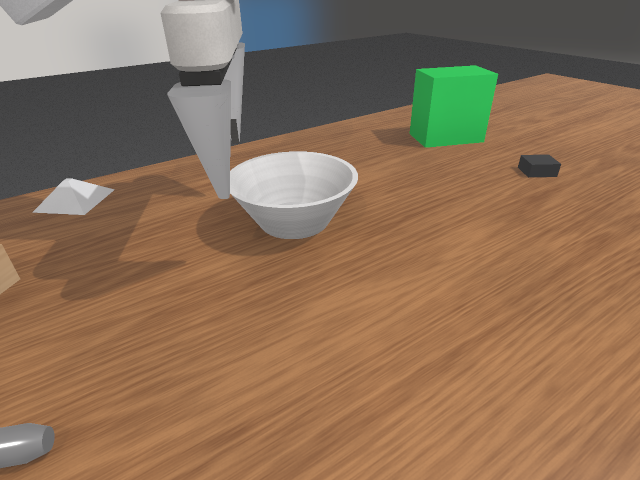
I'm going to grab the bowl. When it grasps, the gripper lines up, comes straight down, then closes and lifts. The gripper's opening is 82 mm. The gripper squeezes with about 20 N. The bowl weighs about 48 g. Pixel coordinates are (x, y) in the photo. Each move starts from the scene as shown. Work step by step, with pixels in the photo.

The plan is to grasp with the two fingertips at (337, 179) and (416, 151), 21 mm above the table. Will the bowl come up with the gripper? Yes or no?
Way in: a finger hits the bowl at (339, 167).
Answer: No

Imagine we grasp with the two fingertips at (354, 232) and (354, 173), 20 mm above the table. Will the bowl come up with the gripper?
Way in: clear.
The fingers overlap it by 14 mm from their tips.
They meet a corner or a slope.
That's too steep for friction to hold.
Answer: No.
